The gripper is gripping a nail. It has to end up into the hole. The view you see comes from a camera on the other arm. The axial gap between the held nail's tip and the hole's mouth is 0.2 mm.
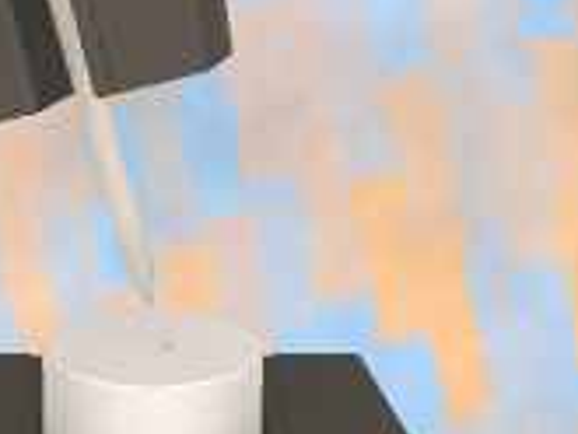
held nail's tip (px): (150, 304)
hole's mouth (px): (153, 345)
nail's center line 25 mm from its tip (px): (73, 35)
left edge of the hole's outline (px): (133, 345)
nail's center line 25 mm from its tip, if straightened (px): (150, 26)
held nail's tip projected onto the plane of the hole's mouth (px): (150, 306)
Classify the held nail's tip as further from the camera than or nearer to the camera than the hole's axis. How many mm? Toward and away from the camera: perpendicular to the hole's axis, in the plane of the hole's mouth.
further, 9.6 mm
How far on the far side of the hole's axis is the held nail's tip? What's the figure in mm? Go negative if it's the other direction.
9.6
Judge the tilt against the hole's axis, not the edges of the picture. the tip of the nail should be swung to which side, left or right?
left
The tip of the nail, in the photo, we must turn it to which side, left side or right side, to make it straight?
left
